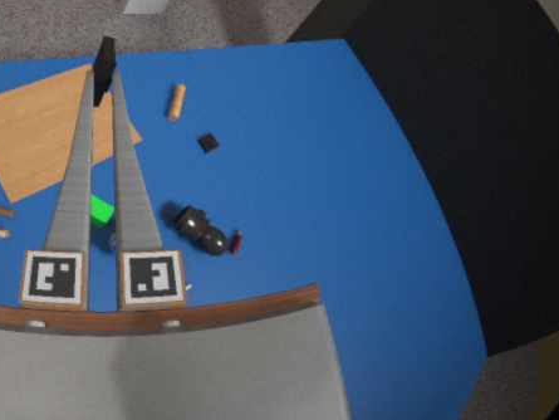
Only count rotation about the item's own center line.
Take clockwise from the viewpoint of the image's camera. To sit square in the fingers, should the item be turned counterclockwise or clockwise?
counterclockwise
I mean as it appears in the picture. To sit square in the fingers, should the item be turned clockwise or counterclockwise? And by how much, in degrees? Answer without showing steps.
counterclockwise, 17 degrees
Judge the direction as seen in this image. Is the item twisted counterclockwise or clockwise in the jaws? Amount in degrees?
clockwise, 17 degrees
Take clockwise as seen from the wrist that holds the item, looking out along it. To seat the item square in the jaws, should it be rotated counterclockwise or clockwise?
counterclockwise
